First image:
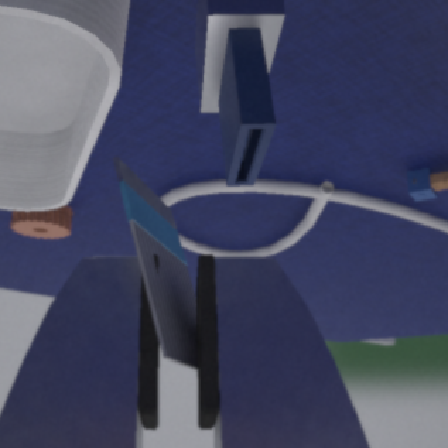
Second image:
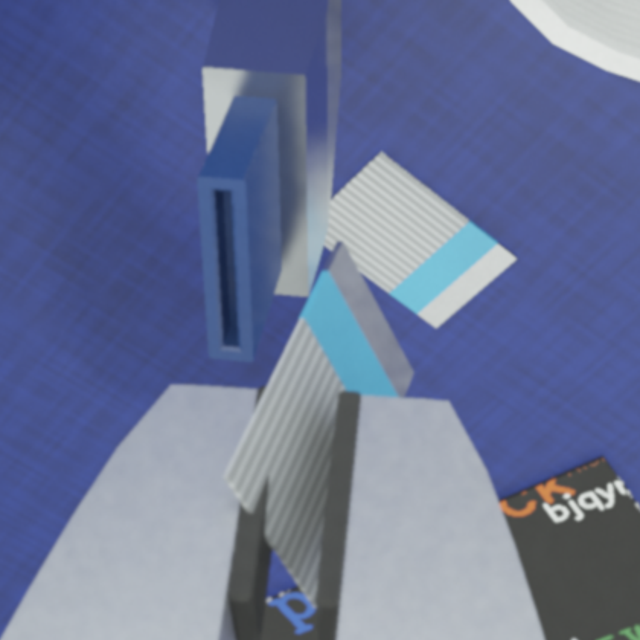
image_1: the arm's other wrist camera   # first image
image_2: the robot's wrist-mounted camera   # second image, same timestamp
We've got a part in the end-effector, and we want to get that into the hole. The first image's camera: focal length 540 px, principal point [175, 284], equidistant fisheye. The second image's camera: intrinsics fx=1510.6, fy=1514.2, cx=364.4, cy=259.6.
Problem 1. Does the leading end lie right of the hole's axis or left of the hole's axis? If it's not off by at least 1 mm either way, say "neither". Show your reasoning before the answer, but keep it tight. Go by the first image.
Leading end at [144, 186], hole at [248, 158]
Gap along the axis ≈ 3.7 mm
Pushed straight in, it lands at [143, 163]
Its miss has a component of 105.0 px left
Scale that way ≈ 6.77 px/mm
Offset = 105.0 / 6.77 = 15.5 mm
Answer: Left
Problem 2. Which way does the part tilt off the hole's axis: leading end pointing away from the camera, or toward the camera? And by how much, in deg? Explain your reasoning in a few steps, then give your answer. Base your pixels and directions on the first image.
If it were straight, the part would be seen about 68° from end-on
It's seen about 56° from end-on
Its back end leans 68 - 56 = 12° toward the camera, so its leading end points away from the camera
Answer: 12° away
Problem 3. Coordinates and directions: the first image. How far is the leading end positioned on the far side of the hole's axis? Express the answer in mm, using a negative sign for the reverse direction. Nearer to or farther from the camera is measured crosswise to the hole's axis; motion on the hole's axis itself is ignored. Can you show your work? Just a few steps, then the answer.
The first image: leading end at [144, 186], hole at [248, 158]
The second image: leading end at [376, 309], hole at [226, 273]
Let g be the gap along the axis, d the offset away from the first image's camera, and s the offset to the right in the first image
s ≈ -15.5 mm
In the first image it looks 2.2 mm out along the axis: 0.91 g + 0.4 d + 0.04 s = 2.2
In the second image it looks -1.7 mm out along the axis: 0.61 g - 0.73 d + 0.31 s = -1.7
Solving: g = 3.6 mm, d = -1.2 mm
Answer: -1.2
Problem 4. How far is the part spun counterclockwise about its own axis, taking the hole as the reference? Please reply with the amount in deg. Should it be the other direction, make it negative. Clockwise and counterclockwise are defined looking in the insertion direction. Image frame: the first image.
22
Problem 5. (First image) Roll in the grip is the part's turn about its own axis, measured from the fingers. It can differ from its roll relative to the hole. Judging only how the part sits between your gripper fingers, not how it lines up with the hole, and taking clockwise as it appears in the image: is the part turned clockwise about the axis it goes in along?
No
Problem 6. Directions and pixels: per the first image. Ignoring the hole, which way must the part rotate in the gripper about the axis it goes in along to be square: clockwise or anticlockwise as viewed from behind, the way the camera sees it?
clockwise
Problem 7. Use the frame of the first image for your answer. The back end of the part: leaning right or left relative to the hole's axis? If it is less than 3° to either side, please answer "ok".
Right
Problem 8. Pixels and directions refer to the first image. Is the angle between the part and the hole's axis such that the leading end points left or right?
Left
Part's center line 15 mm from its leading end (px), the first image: [169, 277]
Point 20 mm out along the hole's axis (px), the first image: [261, 290]
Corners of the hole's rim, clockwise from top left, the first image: [251, 129], [263, 129], [246, 182], [236, 183]
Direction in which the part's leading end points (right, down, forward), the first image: [-0.24, -0.89, 0.39]
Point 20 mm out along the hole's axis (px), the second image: [178, 402]
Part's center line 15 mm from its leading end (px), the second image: [323, 428]
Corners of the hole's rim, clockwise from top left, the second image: [213, 191], [230, 192], [238, 349], [222, 347]
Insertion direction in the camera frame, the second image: [0.14, -0.57, 0.81]
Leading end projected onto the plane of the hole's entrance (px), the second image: [381, 287]
